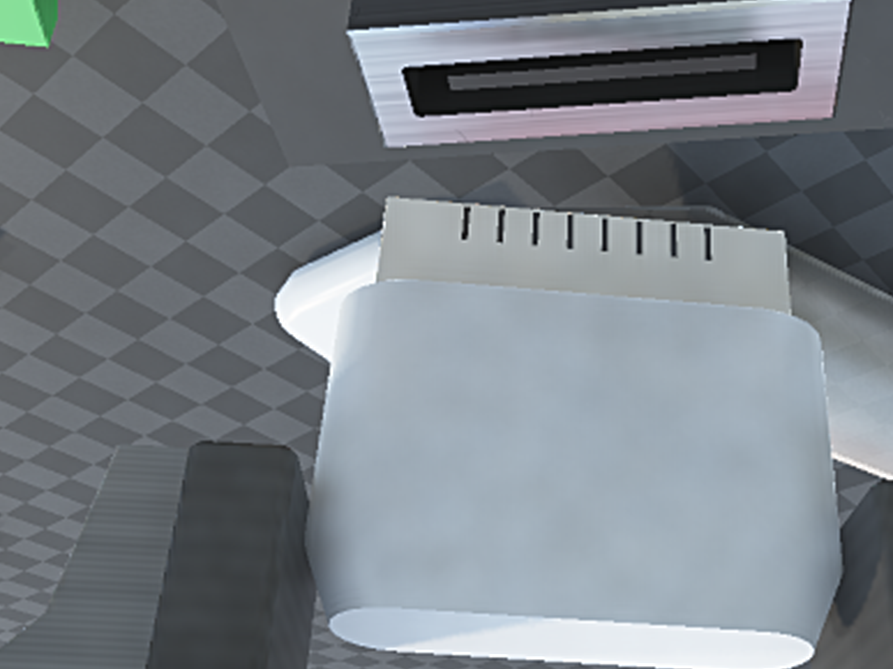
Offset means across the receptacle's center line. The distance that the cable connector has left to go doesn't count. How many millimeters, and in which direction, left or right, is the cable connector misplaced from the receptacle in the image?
1 mm, left
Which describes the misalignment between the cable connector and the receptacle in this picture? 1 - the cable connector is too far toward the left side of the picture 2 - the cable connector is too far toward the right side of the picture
1
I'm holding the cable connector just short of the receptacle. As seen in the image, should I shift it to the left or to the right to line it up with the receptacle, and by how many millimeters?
To the right, 1 mm
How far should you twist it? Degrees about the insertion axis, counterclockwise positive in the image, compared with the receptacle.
+11.1
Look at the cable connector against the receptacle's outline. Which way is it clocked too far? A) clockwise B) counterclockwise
A
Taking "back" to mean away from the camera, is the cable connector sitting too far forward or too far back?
too far back
